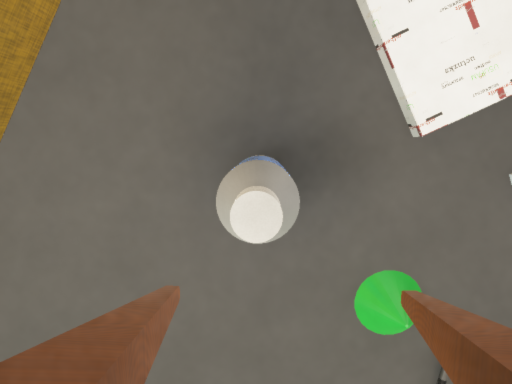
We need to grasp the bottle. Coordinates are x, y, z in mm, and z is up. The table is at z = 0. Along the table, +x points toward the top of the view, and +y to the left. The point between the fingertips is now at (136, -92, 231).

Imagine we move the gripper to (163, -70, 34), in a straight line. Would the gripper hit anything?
Yes

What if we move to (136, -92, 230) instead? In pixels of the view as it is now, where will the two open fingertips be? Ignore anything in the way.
(180, 290) and (399, 295)

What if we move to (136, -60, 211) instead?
(108, 269) and (294, 272)
